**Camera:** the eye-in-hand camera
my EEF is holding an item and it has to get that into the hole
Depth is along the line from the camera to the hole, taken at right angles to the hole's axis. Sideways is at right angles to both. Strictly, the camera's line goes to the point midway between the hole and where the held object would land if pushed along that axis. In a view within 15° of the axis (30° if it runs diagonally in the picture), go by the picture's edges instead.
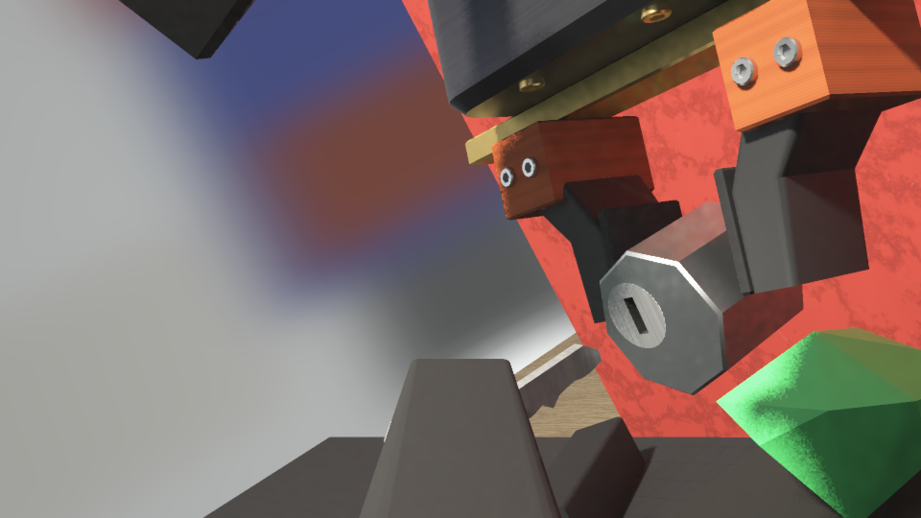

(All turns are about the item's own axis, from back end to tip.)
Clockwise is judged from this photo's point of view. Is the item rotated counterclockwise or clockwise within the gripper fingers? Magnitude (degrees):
Counterclockwise, 25°
